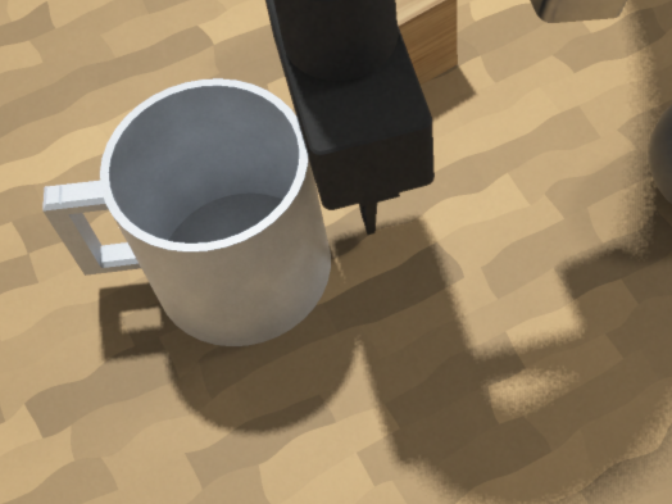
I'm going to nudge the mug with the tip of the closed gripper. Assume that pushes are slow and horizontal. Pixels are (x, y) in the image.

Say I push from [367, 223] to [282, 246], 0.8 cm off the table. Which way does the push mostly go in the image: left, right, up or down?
left

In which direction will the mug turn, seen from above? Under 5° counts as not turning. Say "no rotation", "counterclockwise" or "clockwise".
no rotation
